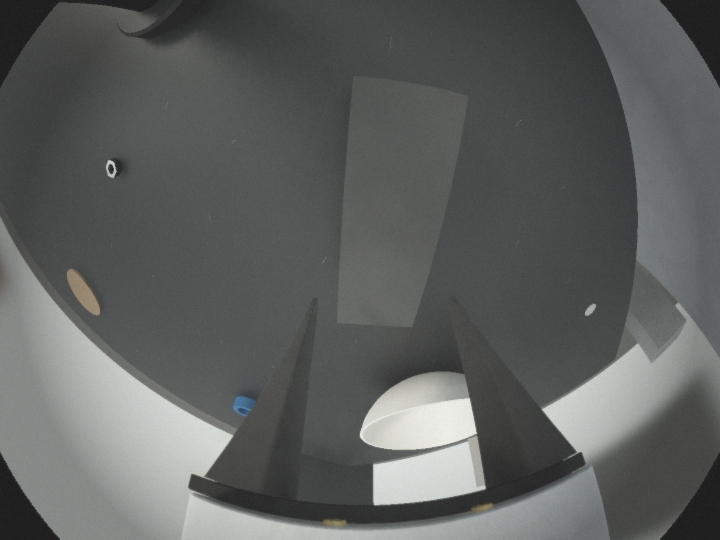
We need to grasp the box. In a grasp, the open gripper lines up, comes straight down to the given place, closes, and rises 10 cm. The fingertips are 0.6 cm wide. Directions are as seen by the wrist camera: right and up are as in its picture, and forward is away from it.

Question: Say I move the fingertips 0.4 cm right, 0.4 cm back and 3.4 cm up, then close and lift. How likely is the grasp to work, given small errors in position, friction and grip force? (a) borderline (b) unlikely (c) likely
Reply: b

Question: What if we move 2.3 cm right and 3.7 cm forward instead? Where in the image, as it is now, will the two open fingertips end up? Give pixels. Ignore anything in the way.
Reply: [362, 294] and [461, 292]

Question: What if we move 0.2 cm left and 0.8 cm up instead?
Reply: [313, 284] and [444, 282]

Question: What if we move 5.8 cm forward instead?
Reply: [330, 291] and [422, 290]
